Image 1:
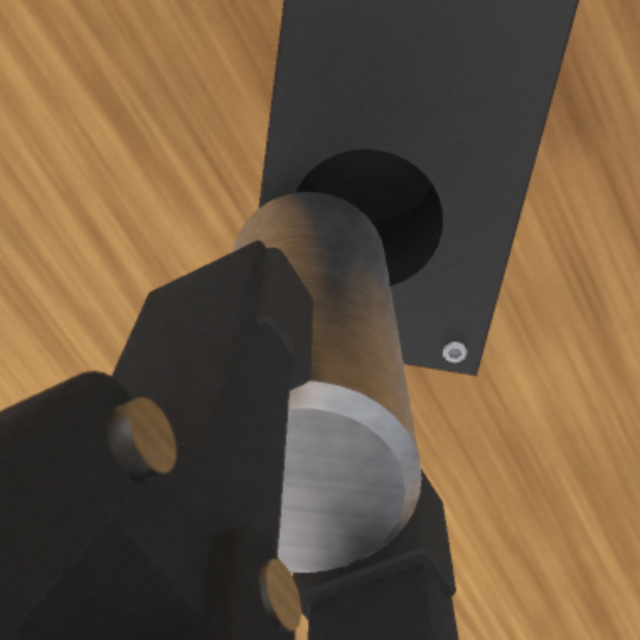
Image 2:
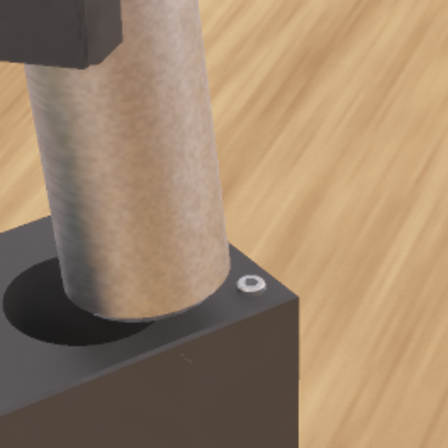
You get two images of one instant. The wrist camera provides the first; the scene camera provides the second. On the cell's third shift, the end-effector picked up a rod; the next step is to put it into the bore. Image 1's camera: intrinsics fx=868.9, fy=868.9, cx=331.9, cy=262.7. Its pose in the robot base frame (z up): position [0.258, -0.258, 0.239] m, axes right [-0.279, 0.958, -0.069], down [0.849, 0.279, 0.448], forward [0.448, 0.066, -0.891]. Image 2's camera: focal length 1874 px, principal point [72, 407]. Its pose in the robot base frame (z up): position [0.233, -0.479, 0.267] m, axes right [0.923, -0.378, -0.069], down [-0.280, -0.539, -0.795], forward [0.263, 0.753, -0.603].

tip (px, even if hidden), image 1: [308, 259]
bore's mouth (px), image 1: [366, 222]
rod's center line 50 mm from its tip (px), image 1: [304, 428]
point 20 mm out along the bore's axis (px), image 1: [361, 274]
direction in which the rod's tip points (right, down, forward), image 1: [-0.01, -0.41, 0.91]
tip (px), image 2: [148, 283]
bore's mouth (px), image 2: [85, 297]
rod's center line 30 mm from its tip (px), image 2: [121, 110]
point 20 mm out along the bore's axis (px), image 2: [77, 189]
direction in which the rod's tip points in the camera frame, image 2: [0.15, 0.81, 0.57]
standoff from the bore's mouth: 5 mm
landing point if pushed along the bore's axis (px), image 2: [149, 309]
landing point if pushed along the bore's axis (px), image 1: [311, 247]

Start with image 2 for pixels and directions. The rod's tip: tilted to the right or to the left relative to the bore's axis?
right

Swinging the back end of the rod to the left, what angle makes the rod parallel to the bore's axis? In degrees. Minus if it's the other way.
-5

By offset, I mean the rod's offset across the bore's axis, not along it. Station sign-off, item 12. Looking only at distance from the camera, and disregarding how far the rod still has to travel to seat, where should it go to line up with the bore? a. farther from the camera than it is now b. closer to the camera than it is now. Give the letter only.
a

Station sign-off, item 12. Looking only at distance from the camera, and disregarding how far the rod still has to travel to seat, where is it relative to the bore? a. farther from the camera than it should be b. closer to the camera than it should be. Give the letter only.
b

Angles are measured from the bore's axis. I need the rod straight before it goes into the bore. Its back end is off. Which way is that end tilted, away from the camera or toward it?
Away from the camera.

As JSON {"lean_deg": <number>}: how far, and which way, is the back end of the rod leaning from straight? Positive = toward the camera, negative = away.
{"lean_deg": -2}

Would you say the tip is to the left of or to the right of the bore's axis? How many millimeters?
right, 10 mm

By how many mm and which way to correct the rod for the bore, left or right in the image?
10 mm left

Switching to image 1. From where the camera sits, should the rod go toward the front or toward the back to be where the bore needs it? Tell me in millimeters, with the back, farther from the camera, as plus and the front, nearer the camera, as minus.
-6 mm

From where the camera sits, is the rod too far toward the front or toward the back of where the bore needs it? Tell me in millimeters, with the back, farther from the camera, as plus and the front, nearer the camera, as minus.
+6 mm
